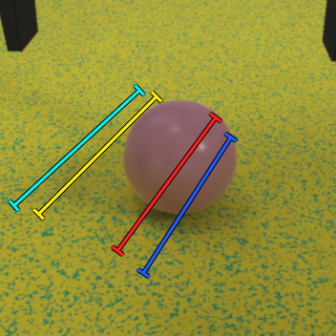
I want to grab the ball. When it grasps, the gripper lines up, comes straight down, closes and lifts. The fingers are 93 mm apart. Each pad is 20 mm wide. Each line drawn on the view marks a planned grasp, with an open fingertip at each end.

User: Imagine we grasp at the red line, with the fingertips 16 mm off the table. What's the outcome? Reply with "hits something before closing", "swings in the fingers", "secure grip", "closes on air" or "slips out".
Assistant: secure grip
